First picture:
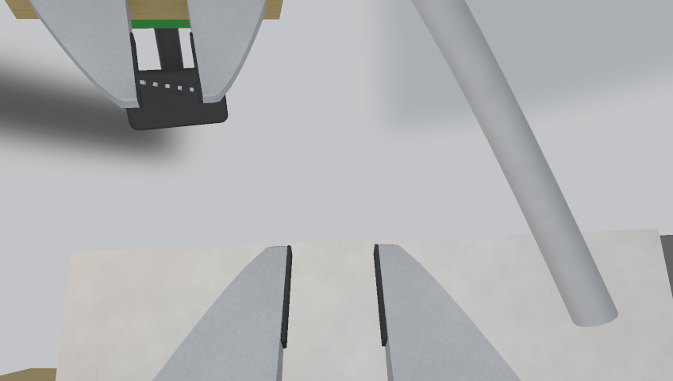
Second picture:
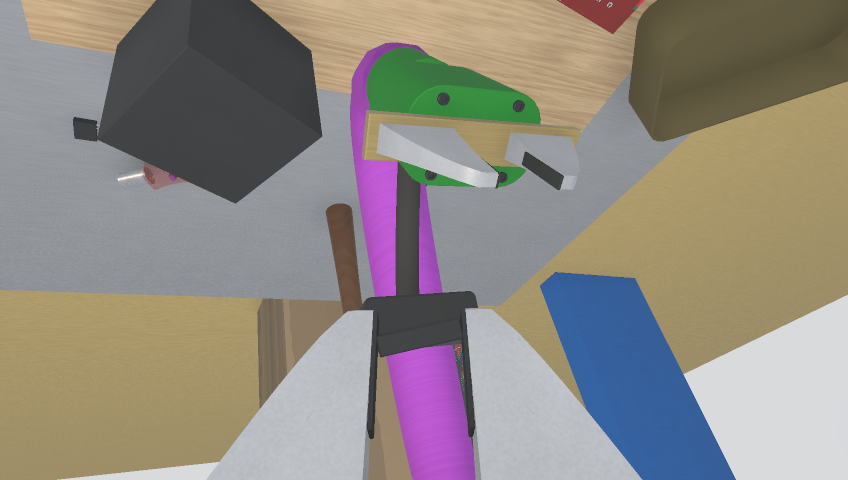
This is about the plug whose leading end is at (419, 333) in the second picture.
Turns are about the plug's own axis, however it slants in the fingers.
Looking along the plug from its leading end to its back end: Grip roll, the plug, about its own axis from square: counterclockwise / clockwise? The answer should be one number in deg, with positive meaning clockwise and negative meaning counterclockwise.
+12
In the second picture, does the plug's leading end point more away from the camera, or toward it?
away
